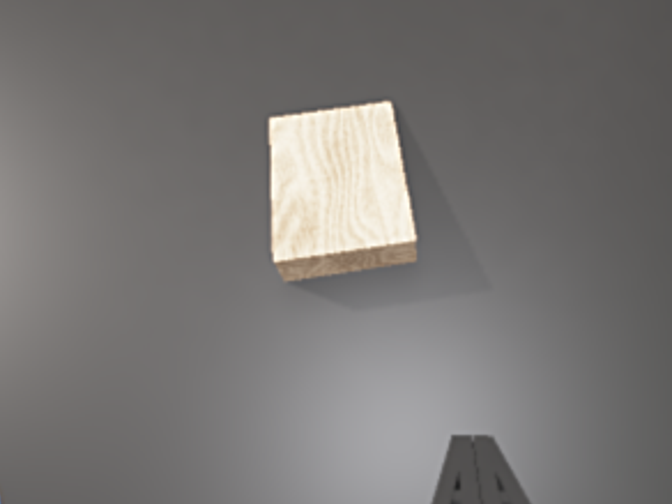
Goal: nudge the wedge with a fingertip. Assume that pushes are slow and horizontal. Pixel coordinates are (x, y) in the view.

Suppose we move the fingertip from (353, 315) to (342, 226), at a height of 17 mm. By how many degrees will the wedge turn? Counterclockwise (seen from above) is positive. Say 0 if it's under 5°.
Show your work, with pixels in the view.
In the view, it goes mostly up.
The center of mass is at (341, 200). Projected to the push's height, it's at (338, 189).
The push's line passes through the center of mass.
Pushing up, through the center of mass, slides it with almost no turn.
Answer: 0
